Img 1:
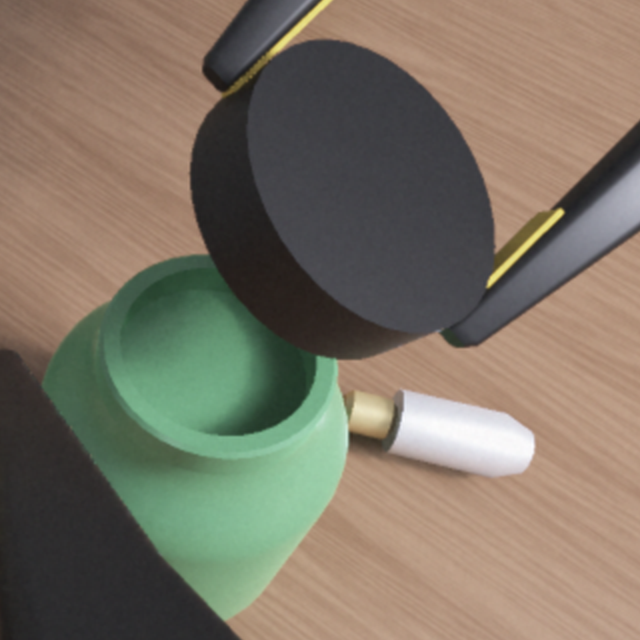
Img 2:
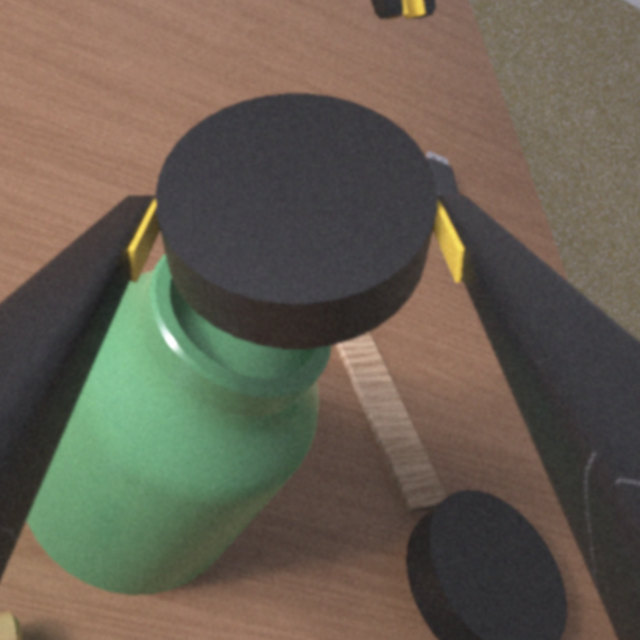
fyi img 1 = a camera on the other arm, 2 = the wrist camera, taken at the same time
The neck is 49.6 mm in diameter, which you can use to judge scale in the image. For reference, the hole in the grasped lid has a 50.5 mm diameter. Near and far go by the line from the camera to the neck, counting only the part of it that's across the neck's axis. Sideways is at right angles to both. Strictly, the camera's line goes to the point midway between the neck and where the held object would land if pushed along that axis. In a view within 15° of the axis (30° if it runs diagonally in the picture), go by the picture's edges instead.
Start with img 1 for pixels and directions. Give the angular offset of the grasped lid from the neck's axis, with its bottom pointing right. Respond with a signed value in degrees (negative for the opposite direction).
-27
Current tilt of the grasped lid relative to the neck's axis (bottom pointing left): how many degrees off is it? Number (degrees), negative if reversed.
27
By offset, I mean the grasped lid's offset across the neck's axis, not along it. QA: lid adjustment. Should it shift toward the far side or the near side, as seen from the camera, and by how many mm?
Near side, 10 mm
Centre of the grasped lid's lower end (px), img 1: (312, 217)
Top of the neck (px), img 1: (218, 348)
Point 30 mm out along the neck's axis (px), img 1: (250, 267)
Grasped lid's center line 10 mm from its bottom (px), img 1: (352, 194)
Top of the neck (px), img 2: (246, 307)
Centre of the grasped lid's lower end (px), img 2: (296, 235)
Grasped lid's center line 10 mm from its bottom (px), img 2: (296, 204)
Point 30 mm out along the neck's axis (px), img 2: (299, 228)
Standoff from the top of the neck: 37 mm
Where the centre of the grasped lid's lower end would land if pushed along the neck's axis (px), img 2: (227, 338)
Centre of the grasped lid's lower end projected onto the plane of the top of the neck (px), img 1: (264, 323)
